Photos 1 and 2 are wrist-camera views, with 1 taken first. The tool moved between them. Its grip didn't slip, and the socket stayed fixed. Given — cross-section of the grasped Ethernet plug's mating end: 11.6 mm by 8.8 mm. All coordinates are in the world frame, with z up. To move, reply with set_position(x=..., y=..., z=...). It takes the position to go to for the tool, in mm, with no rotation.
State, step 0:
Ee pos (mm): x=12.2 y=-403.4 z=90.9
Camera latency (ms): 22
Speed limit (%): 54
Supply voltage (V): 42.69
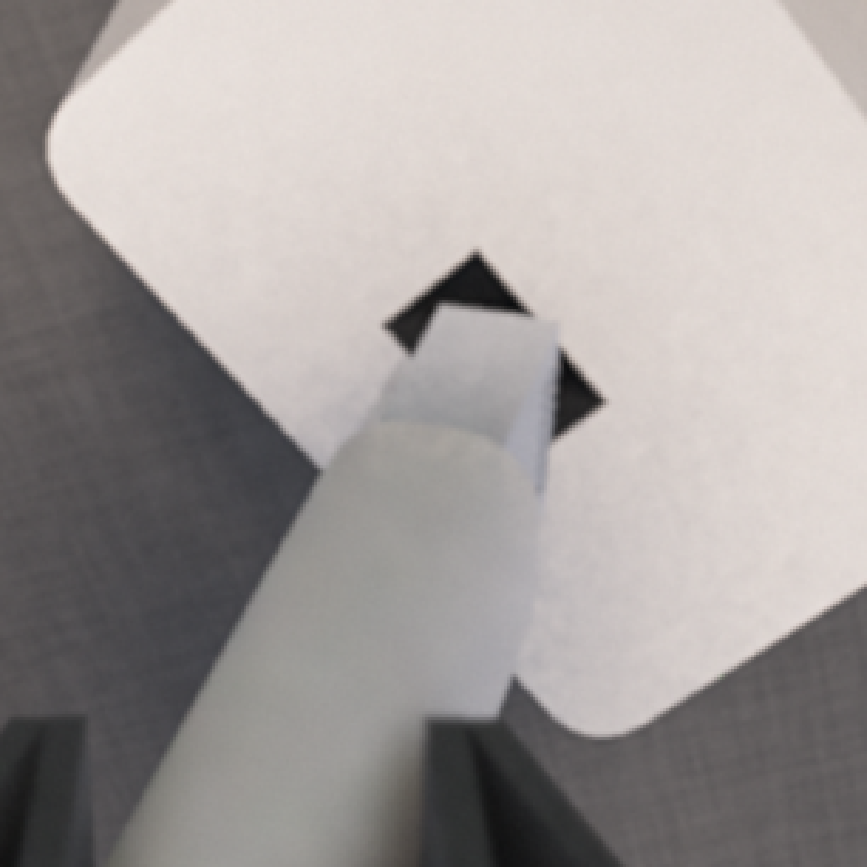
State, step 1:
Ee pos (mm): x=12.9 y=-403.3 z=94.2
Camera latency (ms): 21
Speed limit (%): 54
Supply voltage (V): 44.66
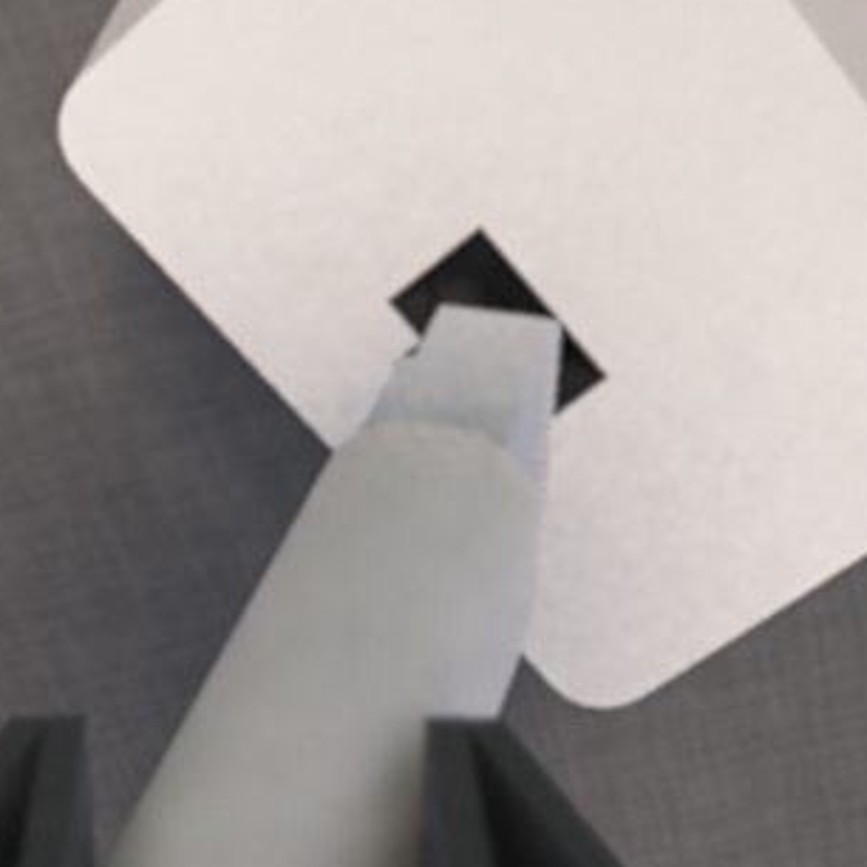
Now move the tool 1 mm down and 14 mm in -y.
set_position(x=12.9, y=-417.3, z=93.2)
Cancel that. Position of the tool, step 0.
x=12.2 y=-403.4 z=90.9
